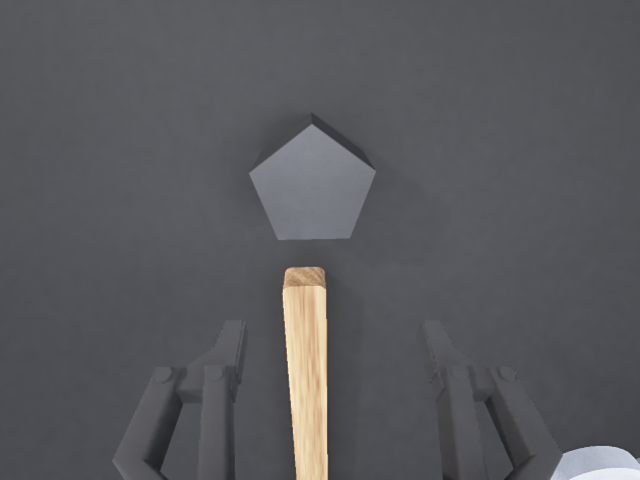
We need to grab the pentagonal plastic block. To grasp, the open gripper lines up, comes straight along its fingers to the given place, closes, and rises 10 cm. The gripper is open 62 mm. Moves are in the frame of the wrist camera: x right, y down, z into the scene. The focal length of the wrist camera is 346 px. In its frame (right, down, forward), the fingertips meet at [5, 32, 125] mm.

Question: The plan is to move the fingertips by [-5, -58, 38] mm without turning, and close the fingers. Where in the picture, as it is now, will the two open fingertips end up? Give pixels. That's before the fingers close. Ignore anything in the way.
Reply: [254, 183] and [386, 185]

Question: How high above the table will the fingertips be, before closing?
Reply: 11 mm

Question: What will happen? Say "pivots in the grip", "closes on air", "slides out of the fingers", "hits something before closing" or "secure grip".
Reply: secure grip

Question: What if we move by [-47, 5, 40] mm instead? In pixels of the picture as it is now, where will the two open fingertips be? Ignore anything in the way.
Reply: [165, 317] and [296, 317]

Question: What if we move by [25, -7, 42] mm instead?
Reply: [318, 291] and [445, 292]

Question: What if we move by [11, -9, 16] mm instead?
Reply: [283, 296] and [434, 297]

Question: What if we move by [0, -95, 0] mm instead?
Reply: [247, 62] and [418, 68]
